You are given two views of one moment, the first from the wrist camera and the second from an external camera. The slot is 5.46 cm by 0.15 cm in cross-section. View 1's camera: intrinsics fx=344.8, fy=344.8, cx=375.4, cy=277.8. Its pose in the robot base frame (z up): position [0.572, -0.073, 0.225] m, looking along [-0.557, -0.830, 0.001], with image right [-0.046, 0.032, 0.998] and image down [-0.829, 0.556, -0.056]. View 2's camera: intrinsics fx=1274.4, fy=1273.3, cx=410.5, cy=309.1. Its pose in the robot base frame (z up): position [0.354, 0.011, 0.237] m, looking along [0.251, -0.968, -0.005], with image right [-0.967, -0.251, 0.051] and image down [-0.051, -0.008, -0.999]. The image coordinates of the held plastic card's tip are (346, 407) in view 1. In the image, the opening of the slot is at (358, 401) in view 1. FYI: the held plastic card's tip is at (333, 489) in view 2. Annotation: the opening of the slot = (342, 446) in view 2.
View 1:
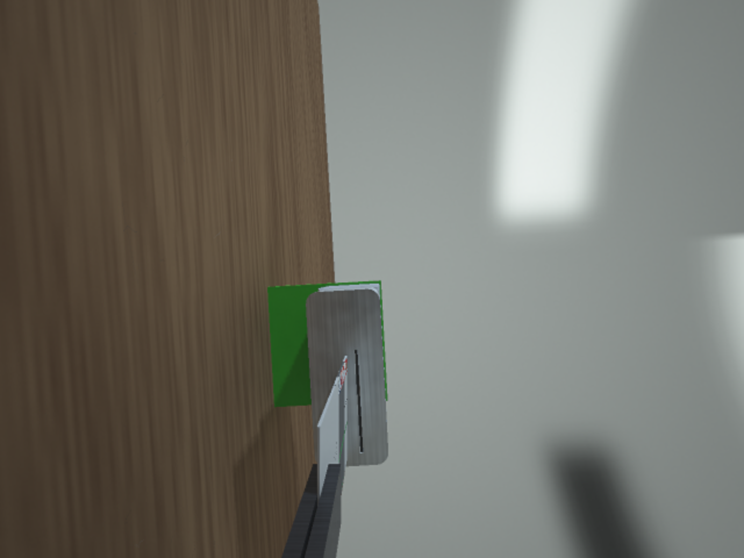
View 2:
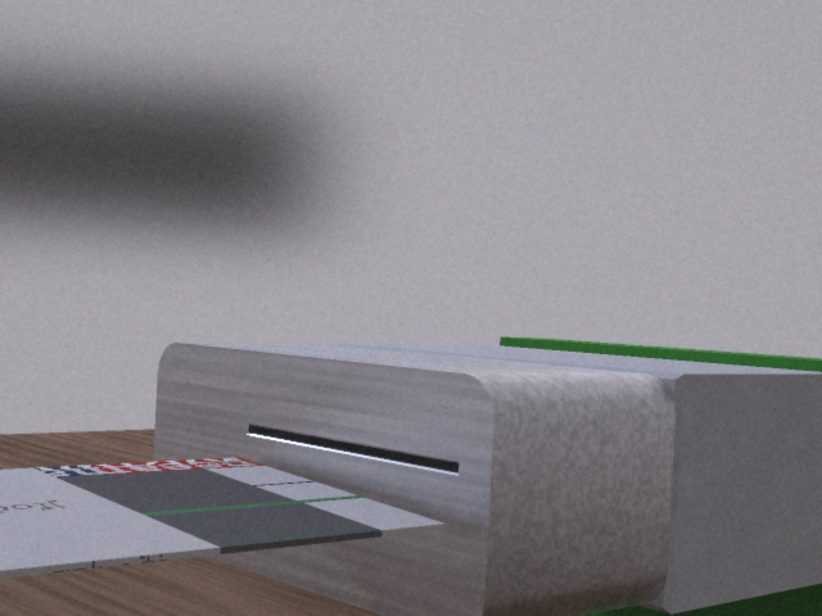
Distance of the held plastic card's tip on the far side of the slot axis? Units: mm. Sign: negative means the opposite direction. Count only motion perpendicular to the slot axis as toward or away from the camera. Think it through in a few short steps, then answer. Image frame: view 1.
View 1: tip at (346, 407), slot at (358, 401)
View 2: tip at (333, 489), slot at (342, 446)
Let g be the gap along the axis, d the offset away from view 1's camera, and s the offset to the right in view 1
s ≈ -6.1 mm
In view 1 it looks 3.8 mm out along the axis: 0.34 g + 0.94 d + 0.04 s = 3.8
In view 2 it looks 1.7 mm out along the axis: 0.78 g - 0.58 d - 0.23 s = 1.7
Solving: g = 2.8 mm, d = 3.3 mm
=> 3.3
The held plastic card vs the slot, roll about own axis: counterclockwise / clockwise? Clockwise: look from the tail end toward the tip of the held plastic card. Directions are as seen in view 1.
clockwise
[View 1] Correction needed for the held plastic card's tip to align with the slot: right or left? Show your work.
Tip at (346, 407), slot at (358, 401)
Gap along the axis ≈ 2.9 mm
Pushed straight in, it lands at (346, 405)
Its miss has a component of 11.5 px left
Scale that way ≈ 1.88 px/mm
Offset = 11.5 / 1.88 = 6.1 mm
=> right
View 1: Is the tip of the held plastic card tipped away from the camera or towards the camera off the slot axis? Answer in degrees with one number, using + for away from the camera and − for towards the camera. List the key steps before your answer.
Tip at (346, 407)
50 mm back along its center line: (334, 457)
If it were straight, that would be at (334, 457)
The difference has a component of 0.8 px towards the camera
At about 2.64 px/mm, that's 0.8 / 2.64 = 0.3 mm
Its tail end leans asin(0.3 / 50) = 0° that way
=> 0
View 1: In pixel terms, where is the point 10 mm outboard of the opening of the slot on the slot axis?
(357, 408)
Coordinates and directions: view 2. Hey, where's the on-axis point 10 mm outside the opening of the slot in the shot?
(293, 449)
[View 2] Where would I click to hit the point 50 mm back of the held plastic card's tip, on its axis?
(43, 511)
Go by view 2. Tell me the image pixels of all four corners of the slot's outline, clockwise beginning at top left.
(250, 425), (453, 462), (453, 472), (249, 433)
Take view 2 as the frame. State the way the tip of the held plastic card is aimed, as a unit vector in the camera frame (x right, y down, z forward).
[0.75, 0.03, 0.66]
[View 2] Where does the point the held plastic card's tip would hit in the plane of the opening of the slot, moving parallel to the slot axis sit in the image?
(347, 488)
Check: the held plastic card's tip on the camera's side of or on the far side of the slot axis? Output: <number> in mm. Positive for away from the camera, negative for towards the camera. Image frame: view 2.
-0.7
